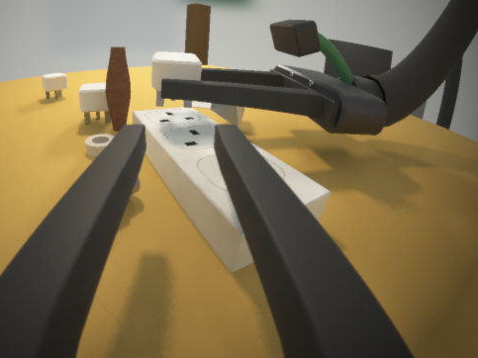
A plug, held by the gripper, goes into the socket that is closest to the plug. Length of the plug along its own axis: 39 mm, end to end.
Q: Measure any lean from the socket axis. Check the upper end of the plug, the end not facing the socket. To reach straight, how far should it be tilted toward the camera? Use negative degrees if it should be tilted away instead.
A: -7°

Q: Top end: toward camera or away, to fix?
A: away

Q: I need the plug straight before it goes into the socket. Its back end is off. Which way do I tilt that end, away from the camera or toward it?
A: Away from the camera.

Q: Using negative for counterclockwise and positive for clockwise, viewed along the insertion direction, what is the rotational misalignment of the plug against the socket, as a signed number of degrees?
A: +20°

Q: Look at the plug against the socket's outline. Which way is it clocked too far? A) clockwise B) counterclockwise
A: A
